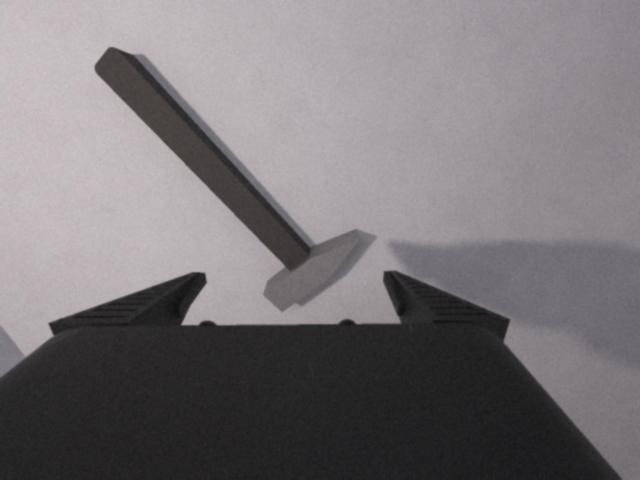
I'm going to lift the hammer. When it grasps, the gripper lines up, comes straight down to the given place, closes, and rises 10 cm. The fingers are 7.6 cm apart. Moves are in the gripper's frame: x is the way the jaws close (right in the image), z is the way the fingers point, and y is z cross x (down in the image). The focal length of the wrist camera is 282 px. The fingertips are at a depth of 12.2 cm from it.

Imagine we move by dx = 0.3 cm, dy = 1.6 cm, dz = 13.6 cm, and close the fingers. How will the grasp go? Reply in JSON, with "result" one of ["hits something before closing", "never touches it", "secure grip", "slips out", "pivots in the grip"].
{"result": "hits something before closing"}

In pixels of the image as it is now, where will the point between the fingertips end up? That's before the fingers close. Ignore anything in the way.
[310, 217]

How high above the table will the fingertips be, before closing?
1.3 cm
